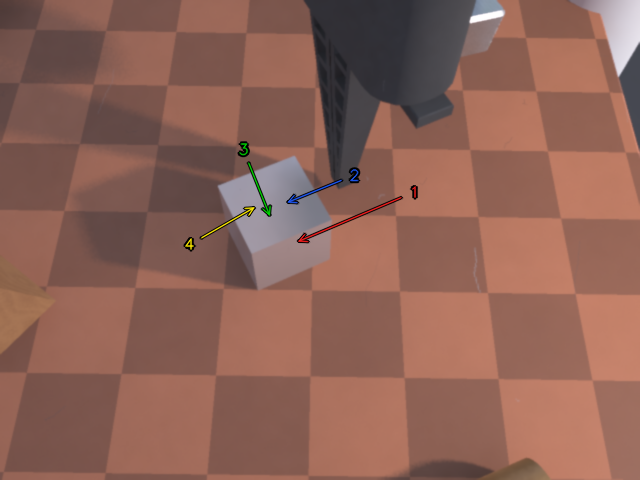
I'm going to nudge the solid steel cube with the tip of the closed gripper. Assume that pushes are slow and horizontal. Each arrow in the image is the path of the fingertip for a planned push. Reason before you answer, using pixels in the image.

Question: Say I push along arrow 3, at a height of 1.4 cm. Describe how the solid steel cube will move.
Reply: Center of mass: [276, 224]
Path: [248, 162] to [269, 214]
The line of the push goes through the center of mass.
That leaves almost no lever to turn it.
Answer: It slides along with almost no turn.
